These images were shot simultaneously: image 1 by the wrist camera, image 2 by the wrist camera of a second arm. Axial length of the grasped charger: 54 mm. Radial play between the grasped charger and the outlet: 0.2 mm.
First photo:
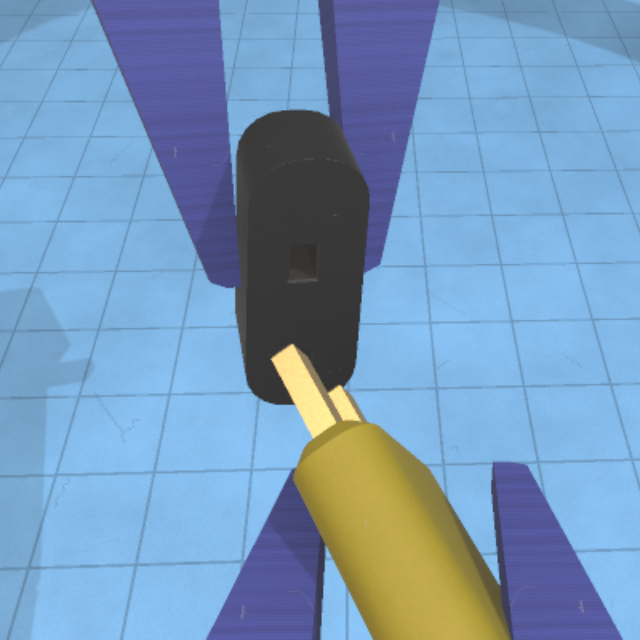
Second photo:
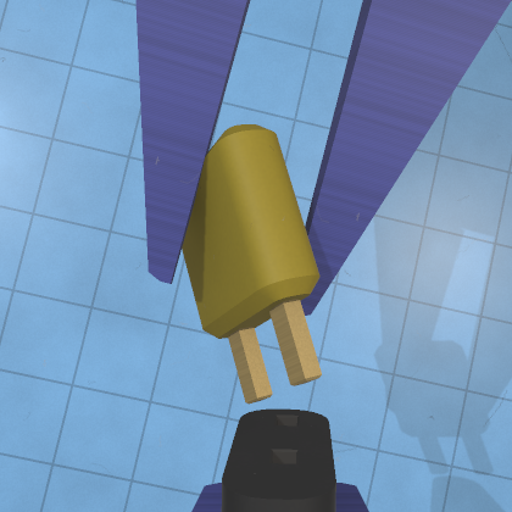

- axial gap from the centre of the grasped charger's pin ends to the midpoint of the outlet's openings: 7.5 mm
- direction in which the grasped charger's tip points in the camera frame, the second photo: [0.27, 0.93, -0.23]
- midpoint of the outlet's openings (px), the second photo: (285, 436)
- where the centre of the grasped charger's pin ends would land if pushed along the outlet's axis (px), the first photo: (305, 347)
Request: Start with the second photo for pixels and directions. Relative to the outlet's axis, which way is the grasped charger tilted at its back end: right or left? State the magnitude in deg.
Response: 17.2° left
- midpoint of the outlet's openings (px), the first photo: (300, 317)
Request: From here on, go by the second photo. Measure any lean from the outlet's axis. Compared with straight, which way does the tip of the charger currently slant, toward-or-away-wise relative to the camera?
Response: Toward the camera
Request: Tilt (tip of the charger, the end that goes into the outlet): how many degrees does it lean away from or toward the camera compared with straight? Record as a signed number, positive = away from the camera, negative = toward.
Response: -18.0°
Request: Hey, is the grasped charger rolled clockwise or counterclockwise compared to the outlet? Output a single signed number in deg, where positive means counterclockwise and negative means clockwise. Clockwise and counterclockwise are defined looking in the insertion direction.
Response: +32.1
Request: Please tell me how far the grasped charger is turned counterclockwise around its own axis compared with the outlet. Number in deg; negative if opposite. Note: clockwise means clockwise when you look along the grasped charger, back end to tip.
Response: +32.1
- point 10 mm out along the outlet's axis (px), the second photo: (286, 388)
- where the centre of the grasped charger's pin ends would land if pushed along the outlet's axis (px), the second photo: (281, 426)
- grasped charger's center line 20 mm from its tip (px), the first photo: (370, 479)
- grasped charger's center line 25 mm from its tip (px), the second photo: (250, 280)
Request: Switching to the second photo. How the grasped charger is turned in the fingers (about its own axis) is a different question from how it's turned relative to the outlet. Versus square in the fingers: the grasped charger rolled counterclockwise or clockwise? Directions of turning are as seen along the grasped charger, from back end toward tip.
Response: counterclockwise
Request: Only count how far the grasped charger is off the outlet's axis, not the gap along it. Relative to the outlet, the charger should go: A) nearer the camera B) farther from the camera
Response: A
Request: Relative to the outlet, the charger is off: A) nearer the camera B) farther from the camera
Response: B
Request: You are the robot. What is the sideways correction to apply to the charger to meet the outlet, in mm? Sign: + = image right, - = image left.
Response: +1.0 mm
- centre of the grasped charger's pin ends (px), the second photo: (281, 391)
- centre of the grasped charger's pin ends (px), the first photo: (313, 376)
